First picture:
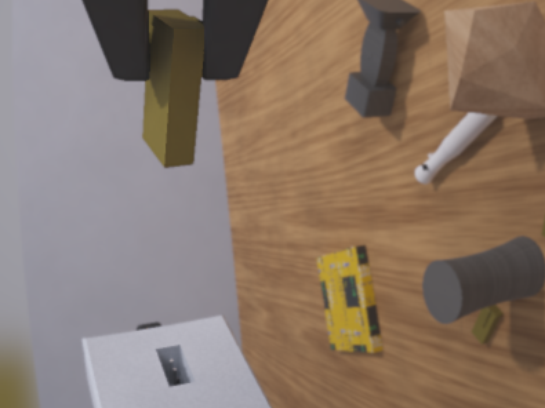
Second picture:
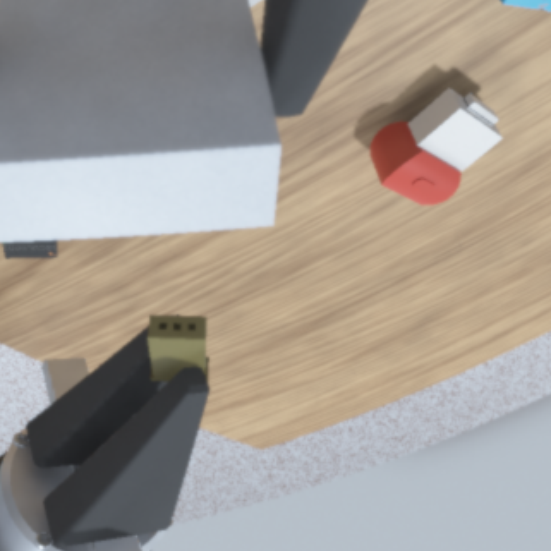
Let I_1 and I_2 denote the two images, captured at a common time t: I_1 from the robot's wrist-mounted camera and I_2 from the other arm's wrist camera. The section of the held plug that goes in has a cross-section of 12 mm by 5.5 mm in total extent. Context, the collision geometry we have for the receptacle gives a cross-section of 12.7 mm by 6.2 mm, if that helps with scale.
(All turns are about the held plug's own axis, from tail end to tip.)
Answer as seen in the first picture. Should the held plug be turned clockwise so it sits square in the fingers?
Yes
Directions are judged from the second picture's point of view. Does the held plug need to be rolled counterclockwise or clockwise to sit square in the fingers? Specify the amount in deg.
Counterclockwise, 21°
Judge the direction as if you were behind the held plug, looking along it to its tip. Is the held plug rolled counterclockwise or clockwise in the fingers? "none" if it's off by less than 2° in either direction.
Counterclockwise
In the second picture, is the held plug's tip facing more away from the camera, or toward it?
Toward
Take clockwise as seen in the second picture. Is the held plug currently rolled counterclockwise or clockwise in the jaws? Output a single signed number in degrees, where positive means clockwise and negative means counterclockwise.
21
